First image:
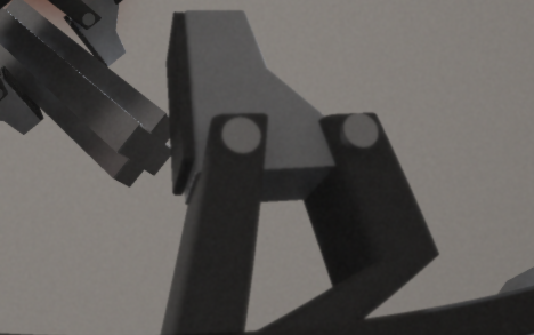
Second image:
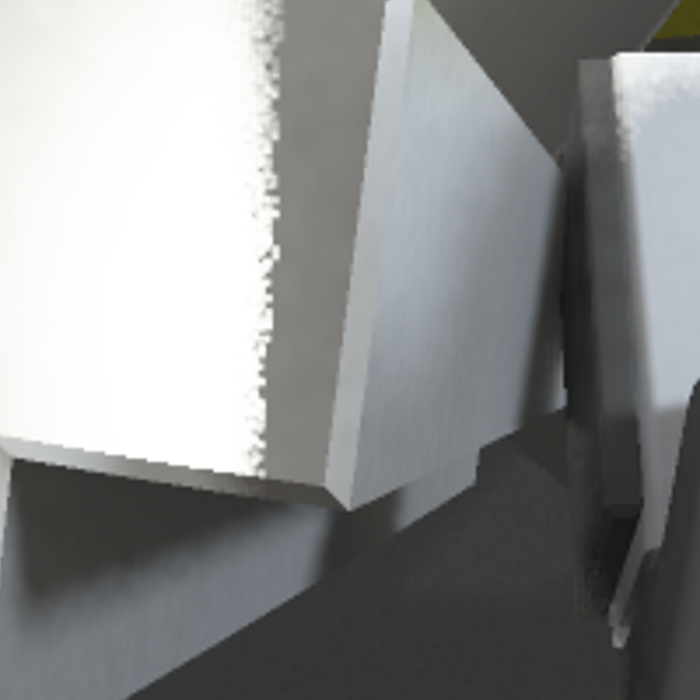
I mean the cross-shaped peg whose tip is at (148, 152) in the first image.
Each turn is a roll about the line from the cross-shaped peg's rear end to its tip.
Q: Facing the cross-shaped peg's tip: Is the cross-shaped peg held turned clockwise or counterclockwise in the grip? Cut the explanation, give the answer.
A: counterclockwise
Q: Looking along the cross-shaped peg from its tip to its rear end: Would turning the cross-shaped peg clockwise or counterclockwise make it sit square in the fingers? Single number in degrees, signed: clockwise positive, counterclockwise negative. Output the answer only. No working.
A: 7
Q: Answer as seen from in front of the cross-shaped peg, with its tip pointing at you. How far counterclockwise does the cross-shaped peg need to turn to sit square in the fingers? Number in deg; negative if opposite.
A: -7
